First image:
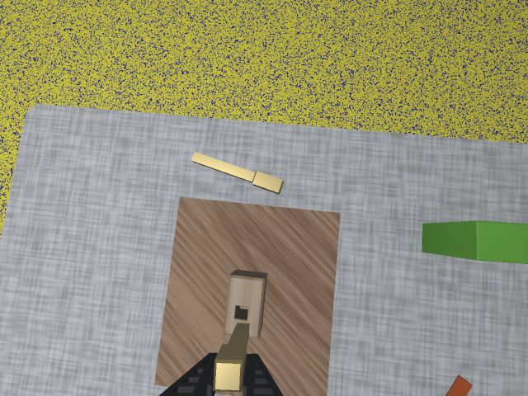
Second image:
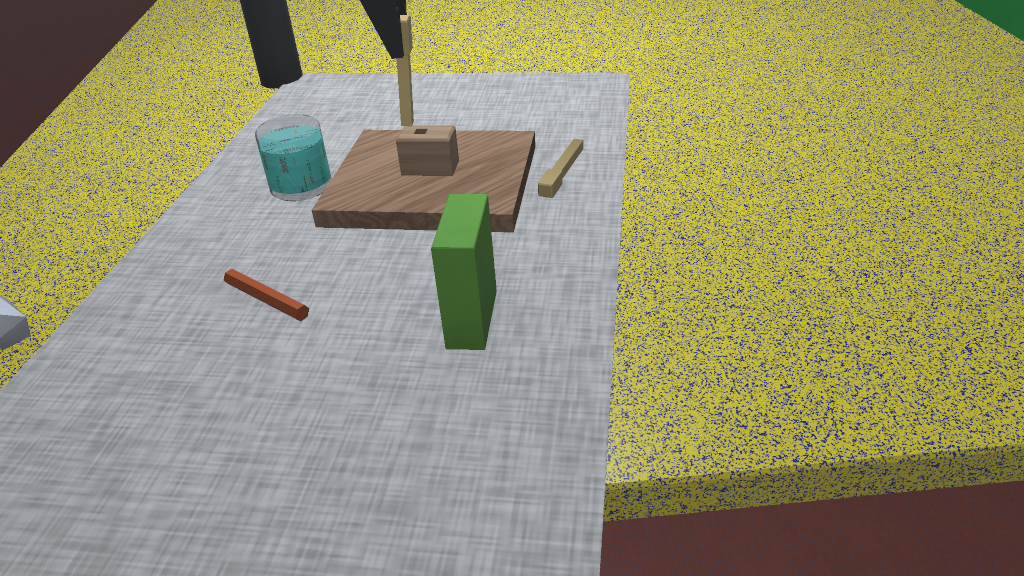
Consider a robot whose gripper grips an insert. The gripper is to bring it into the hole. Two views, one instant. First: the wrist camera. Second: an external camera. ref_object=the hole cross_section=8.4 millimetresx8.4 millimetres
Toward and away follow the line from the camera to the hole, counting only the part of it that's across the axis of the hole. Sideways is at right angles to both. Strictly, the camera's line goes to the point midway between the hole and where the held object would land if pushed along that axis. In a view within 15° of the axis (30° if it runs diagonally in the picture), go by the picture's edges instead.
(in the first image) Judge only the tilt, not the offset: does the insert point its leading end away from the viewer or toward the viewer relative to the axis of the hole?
away
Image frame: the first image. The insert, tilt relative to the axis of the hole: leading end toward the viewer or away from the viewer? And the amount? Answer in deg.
6.0 degrees away
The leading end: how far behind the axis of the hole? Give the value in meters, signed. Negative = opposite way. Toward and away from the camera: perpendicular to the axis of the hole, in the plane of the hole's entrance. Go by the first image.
0.0068
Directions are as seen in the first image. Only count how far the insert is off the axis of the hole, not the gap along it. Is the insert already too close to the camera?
No
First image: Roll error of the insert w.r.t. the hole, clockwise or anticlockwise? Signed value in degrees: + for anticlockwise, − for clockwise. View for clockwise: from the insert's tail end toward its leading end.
4.1
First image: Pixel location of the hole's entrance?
[241, 312]
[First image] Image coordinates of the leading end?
[242, 329]
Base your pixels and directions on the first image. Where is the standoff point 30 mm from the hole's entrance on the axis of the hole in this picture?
[234, 327]
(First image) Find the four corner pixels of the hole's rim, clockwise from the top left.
[235, 305], [248, 307], [246, 320], [234, 318]
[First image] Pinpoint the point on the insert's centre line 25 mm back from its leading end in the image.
[239, 340]
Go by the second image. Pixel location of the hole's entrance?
[420, 131]
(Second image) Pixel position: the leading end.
[407, 123]
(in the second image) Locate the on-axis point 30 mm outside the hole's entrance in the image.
[415, 92]
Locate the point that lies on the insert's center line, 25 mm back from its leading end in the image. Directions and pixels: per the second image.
[405, 91]
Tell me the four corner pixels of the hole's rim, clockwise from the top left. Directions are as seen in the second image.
[416, 128], [427, 128], [425, 133], [413, 133]
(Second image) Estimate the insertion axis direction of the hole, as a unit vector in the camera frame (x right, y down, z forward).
[0.06, 0.80, 0.59]
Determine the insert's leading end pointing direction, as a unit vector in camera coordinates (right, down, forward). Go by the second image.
[-0.03, 0.77, 0.64]
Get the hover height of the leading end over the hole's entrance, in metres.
0.0073
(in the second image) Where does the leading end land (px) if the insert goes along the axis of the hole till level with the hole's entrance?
[408, 132]
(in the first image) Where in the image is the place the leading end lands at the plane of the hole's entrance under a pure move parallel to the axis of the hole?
[244, 326]
